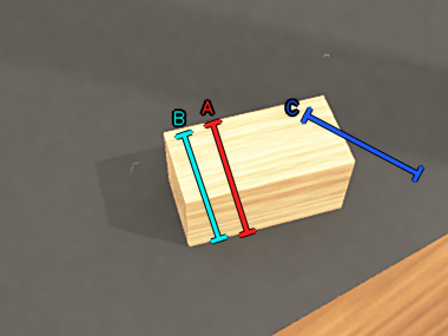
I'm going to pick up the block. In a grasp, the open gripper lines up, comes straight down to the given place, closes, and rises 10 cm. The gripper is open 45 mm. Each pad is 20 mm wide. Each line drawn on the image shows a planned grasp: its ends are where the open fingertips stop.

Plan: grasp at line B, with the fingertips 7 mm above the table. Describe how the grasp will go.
It's held firmly, and lifts cleanly.
